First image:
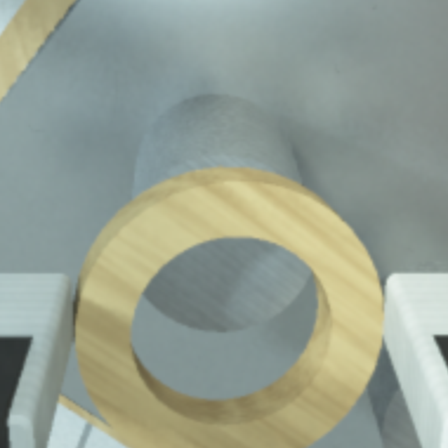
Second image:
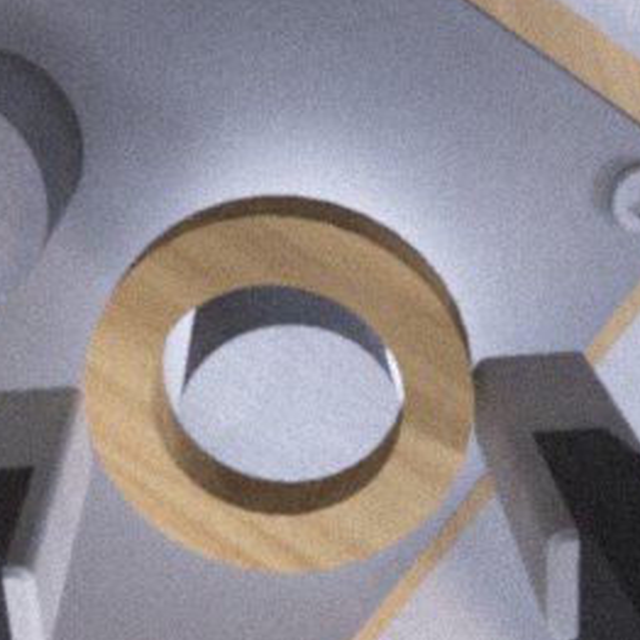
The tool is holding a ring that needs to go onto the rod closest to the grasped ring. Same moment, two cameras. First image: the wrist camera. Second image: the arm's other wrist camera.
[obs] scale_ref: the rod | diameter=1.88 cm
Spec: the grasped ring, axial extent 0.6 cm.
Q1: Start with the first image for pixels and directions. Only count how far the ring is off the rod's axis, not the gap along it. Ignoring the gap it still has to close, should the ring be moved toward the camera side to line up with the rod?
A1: Yes
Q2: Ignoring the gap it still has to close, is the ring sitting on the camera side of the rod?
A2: No
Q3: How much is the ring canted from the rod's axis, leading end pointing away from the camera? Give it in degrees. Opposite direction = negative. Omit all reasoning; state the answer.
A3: 3
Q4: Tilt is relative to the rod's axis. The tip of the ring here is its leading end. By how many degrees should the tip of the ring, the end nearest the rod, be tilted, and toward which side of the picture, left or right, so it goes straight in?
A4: 7° to the right
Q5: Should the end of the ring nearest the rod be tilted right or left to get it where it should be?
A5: right
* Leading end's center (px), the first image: x=223, y=311
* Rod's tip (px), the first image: x=221, y=246
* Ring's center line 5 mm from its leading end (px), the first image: x=231, y=330
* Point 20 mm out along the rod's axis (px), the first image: x=228, y=336
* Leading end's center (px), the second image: x=283, y=373
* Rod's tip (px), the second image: x=289, y=434
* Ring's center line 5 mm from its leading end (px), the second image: x=276, y=400
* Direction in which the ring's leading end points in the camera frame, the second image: [0.13, -0.41, 0.90]
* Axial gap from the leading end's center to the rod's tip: 2.1 mm
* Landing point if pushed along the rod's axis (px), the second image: x=283, y=364
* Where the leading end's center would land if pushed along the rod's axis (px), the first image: x=222, y=302
